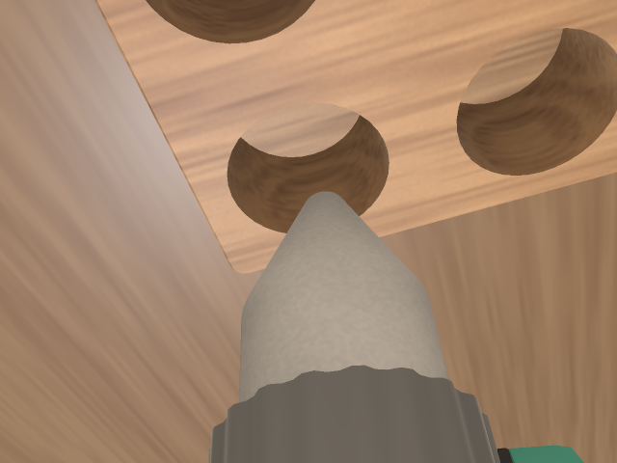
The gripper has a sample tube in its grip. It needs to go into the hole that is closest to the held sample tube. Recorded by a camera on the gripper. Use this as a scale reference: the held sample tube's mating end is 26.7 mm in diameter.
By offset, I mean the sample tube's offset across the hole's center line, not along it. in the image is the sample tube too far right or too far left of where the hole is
too far right
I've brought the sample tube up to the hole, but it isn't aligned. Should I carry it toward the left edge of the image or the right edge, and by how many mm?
The left edge, 2 mm
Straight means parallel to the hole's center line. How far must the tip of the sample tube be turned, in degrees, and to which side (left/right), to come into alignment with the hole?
4 degrees, left
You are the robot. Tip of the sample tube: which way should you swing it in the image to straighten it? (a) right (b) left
b
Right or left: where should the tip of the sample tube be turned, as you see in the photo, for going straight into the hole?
left
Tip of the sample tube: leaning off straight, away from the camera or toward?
Toward
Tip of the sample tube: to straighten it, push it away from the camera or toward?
Away
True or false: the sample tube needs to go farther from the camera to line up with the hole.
False
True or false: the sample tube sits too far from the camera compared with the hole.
True
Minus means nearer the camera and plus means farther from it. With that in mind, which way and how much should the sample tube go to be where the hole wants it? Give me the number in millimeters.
-3 mm
